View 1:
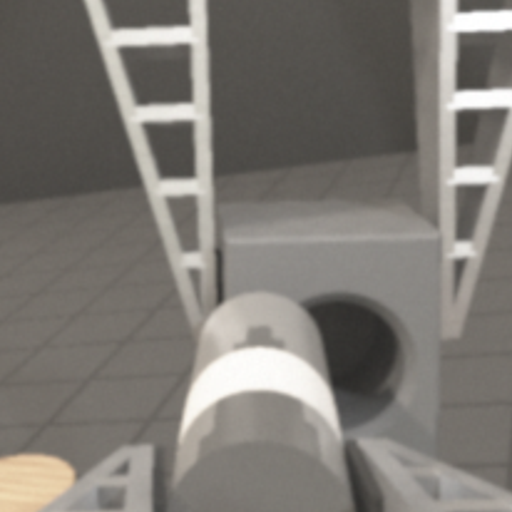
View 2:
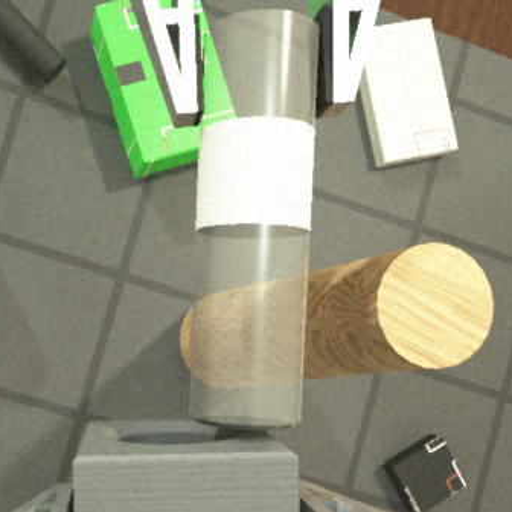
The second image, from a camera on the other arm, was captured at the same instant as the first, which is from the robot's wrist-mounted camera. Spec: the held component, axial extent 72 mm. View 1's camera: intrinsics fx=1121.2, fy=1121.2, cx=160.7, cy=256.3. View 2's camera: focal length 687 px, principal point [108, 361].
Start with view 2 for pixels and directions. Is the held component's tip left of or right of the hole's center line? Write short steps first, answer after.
Leading end at [243, 422], hole at [171, 432]
Gap along the axis ≈ 2.2 mm
Pushed straight in, it lands at [243, 434]
Its miss has a component of 72.4 px right
Scale that way ≈ 5.17 px/mm
Offset = 72.4 / 5.17 = 14.0 mm
So: right
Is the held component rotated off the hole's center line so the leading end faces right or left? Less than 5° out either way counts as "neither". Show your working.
Leading end at [243, 422]
50 mm back along its center line: [255, 157]
If it were straight, that would be at [239, 156]
The difference has a component of 15.9 px right
At about 5.44 px/mm, that's 15.9 / 5.44 = 2.9 mm
Its rear end leans asin(2.9 / 50) = 3° that way, so its leading end points left
So: neither
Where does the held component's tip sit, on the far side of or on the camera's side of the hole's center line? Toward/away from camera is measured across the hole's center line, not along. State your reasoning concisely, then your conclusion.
View 2: leading end at [243, 422], hole at [171, 432]
View 1: leading end at [260, 350], hole at [338, 369]
Let g be the gap along the axis, d the offset away from view 2's camera, and s the offset to the right in view 2
s ≈ 14.0 mm
In view 2 it looks 1.6 mm out along the axis: 0.99 g + 0.16 d - 0.01 s = 1.6
In view 1 it looks -8.2 mm out along the axis: 0.31 g + 0.83 d - 0.47 s = -8.2
Solving: g = 2.2 mm, d = -2.8 mm
So: camera's side
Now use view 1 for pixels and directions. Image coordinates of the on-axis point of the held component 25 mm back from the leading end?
[260, 396]
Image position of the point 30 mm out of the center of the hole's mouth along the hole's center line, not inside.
[364, 427]
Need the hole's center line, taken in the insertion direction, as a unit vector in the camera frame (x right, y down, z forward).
[0.03, -0.19, 0.98]
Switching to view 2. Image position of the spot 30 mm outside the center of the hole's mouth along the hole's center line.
[168, 279]
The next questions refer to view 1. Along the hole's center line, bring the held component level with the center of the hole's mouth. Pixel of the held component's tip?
[259, 347]
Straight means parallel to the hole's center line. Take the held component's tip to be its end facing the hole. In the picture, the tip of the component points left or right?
right
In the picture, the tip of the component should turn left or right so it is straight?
left
